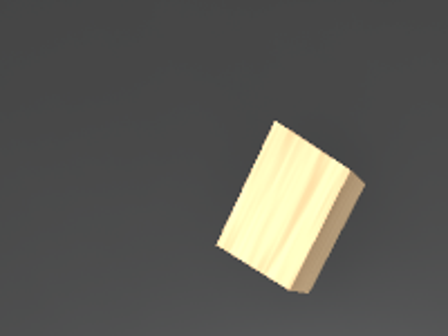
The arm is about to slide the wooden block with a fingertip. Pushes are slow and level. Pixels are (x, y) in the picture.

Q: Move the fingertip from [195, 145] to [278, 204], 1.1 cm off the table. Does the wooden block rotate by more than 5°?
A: No
